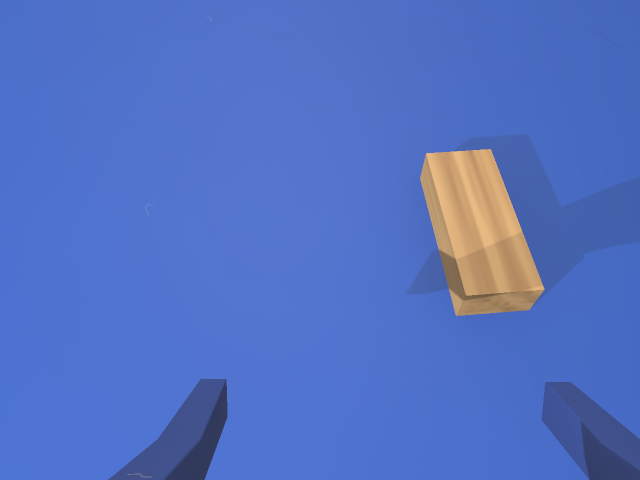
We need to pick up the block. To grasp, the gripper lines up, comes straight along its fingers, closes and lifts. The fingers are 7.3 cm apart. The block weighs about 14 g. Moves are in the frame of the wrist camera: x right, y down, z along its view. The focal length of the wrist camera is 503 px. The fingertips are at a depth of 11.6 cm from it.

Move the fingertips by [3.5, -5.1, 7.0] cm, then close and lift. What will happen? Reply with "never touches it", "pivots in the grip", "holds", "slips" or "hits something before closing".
holds

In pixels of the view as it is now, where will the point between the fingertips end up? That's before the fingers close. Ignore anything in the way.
[454, 202]

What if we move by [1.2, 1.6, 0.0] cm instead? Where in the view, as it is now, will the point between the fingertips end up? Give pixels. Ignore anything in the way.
[434, 470]
